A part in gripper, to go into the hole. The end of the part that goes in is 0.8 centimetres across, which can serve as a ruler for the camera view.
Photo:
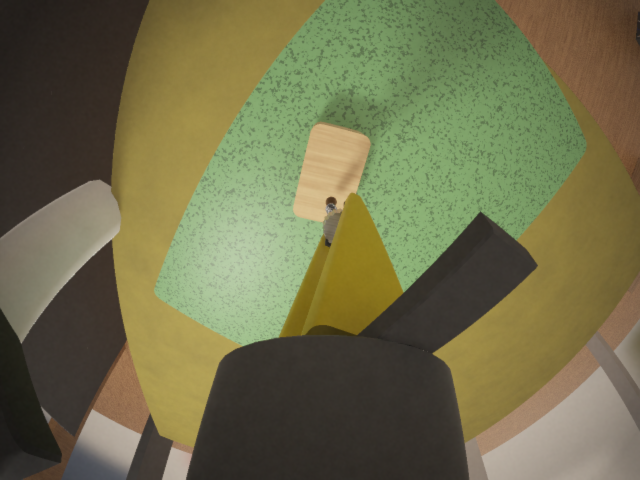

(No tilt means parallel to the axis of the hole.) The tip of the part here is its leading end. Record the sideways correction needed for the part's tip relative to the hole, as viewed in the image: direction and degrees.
Right, 5°

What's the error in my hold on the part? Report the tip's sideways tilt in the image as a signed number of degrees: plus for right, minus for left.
-5°

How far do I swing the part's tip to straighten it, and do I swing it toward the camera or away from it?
9°, toward the camera

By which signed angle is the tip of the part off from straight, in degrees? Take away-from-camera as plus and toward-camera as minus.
+9°
